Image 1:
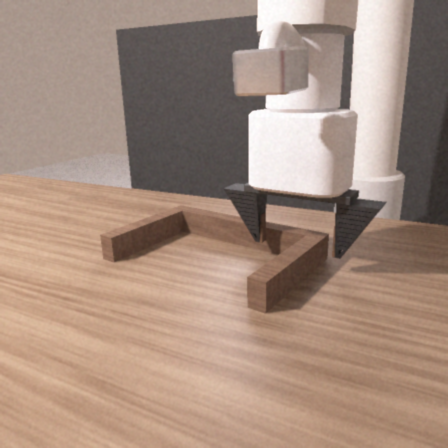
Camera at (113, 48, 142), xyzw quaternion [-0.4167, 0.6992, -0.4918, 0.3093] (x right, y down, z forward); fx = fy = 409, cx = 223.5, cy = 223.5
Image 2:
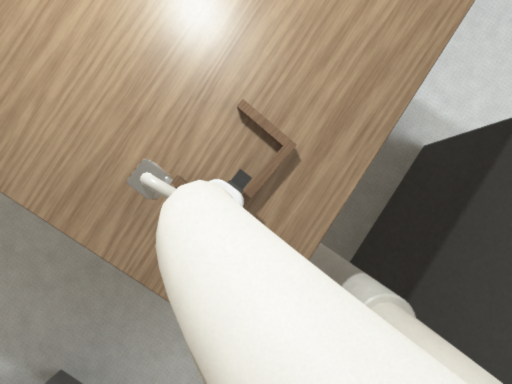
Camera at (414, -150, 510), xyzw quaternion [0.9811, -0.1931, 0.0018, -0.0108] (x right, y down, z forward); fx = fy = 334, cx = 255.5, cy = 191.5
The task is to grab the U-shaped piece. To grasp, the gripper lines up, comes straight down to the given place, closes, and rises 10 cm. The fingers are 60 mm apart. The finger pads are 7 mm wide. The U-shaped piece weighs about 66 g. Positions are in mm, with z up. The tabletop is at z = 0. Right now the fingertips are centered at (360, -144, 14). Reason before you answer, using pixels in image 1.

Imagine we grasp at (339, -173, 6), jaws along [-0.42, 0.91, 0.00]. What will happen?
Open fingertips: (326, 271) and (355, 246)
Their height above the table: 6 mm
Way in: clear.
Between the pads: nothing. They close 10 mm to the side of it.
Answer: The fingers miss it, and close on air.
